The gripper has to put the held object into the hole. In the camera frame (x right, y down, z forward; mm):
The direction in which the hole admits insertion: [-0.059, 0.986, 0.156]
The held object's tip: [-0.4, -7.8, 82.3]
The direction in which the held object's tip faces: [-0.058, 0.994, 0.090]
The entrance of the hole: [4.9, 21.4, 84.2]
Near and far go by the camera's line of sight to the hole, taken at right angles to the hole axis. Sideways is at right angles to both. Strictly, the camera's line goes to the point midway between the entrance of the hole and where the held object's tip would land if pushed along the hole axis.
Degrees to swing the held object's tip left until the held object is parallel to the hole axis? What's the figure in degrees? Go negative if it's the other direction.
0

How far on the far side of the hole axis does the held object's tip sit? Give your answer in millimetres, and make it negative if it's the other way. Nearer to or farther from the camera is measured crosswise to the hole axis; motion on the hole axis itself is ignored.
2

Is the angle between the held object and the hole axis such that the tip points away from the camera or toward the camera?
Toward

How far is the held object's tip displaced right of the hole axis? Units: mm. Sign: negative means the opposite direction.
-7
